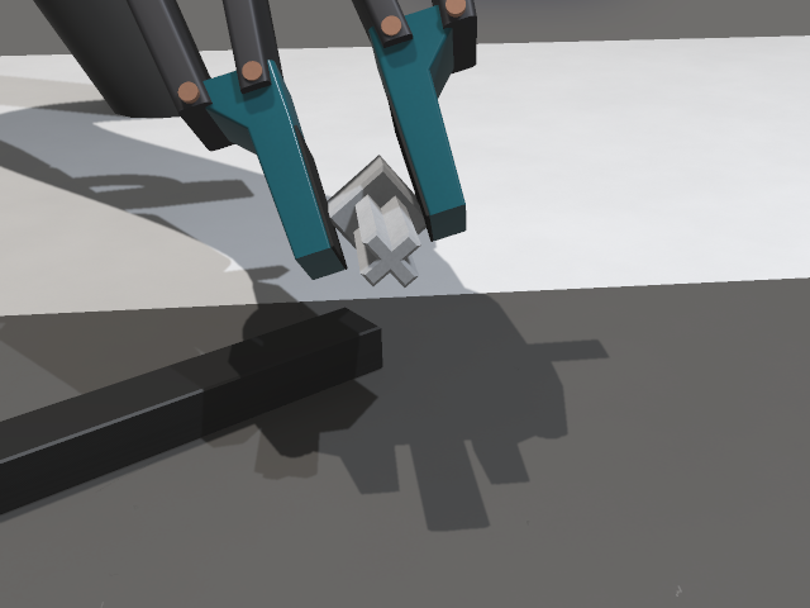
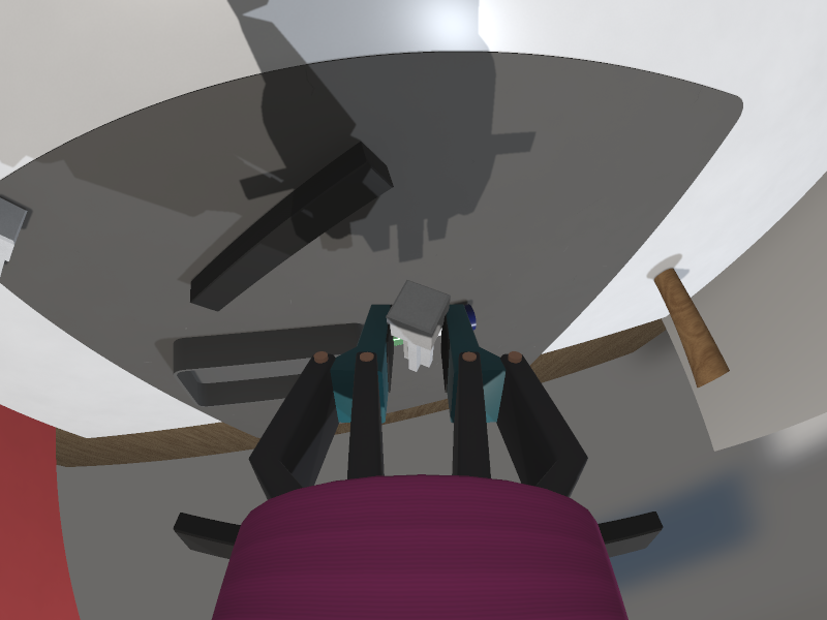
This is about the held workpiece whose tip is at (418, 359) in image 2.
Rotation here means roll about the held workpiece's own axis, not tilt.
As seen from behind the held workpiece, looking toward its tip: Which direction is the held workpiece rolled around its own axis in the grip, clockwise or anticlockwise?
clockwise

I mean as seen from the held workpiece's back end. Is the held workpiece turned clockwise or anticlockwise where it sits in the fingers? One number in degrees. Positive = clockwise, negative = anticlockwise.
+24

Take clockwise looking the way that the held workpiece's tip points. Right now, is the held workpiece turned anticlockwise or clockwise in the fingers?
clockwise

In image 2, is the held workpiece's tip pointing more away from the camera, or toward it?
away

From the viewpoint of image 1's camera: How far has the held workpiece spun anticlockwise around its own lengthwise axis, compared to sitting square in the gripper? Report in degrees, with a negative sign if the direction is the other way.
+24
